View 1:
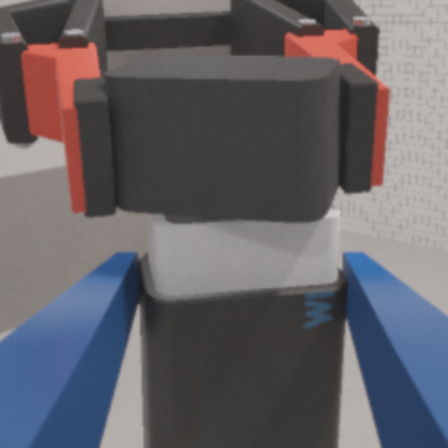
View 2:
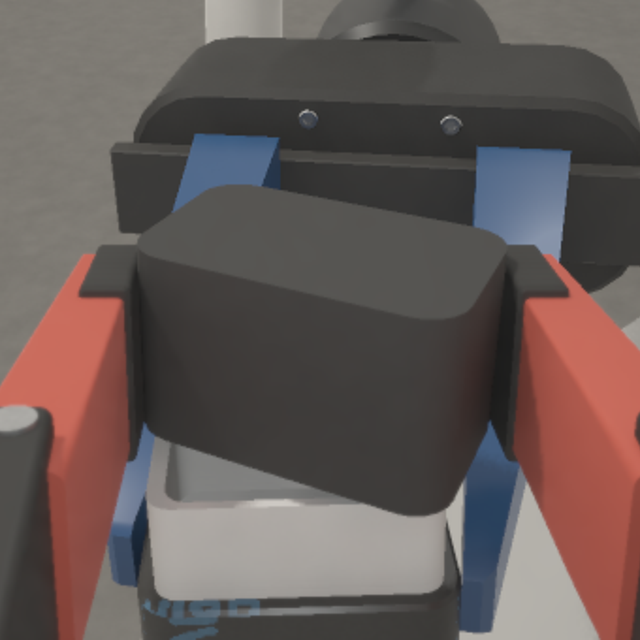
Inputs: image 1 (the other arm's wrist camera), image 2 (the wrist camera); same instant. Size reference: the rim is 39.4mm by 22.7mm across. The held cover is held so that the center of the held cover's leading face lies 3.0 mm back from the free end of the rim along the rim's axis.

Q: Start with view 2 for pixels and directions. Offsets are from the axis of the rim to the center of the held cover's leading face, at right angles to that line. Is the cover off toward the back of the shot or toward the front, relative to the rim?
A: Toward the back
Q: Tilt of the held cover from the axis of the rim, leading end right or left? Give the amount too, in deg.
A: 2° left
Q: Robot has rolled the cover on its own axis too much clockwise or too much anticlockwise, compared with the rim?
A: clockwise
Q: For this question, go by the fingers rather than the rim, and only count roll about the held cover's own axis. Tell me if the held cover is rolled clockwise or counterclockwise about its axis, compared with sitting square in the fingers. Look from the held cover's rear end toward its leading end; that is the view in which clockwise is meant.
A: Clockwise
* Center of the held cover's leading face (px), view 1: (229, 195)
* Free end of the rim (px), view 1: (241, 204)
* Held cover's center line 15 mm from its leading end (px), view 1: (227, 126)
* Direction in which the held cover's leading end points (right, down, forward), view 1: [0.03, 0.95, 0.31]
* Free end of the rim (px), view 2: (294, 451)
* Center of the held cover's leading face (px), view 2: (316, 420)
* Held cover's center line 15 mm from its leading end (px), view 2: (319, 326)
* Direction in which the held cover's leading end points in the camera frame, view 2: [-0.01, 0.93, 0.38]
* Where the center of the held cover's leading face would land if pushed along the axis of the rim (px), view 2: (316, 438)
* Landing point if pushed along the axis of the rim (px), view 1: (229, 208)
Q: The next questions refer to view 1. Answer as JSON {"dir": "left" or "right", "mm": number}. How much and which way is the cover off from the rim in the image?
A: {"dir": "left", "mm": 2.6}
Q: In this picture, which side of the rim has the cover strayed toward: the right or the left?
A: It has strayed toward the left.
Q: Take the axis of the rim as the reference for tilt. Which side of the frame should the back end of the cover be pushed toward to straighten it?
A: Right
